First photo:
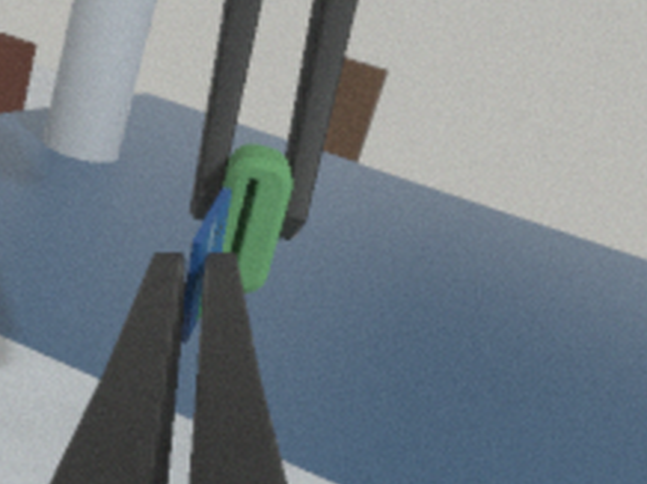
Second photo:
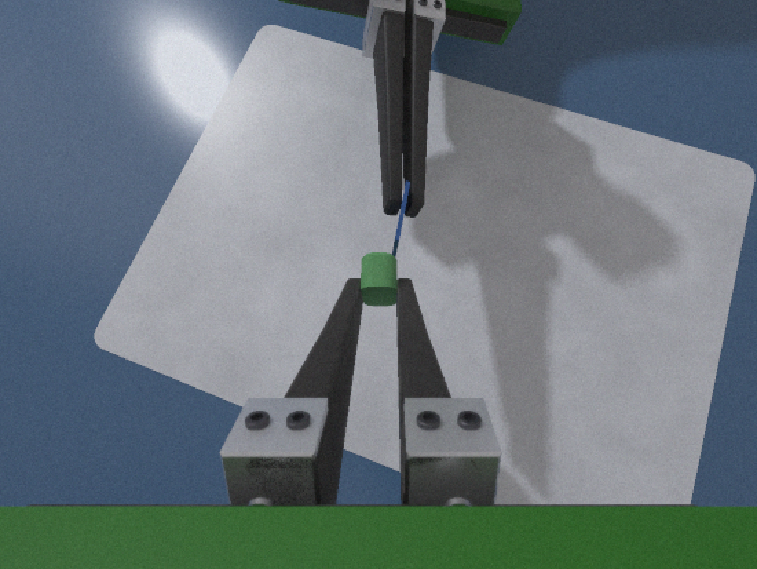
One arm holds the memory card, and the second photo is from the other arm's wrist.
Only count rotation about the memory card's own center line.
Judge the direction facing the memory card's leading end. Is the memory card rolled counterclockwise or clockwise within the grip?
Counterclockwise

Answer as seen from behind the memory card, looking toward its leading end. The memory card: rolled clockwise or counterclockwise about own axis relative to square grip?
Clockwise

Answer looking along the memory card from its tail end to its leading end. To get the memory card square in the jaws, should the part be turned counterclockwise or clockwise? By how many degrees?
Counterclockwise, 8°

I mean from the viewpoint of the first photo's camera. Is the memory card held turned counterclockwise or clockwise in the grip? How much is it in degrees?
Clockwise, 8°
